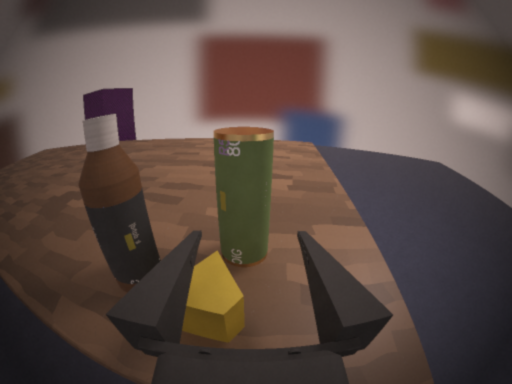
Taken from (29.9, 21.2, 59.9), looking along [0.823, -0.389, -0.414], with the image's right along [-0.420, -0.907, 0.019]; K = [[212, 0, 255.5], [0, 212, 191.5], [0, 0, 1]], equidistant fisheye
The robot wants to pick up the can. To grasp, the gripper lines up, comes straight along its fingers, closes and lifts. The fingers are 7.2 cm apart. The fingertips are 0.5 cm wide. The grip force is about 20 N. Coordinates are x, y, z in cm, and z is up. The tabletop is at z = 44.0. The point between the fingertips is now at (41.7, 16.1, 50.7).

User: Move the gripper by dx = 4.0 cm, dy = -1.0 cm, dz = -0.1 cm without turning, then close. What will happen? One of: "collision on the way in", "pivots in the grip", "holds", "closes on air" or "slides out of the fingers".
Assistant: slides out of the fingers
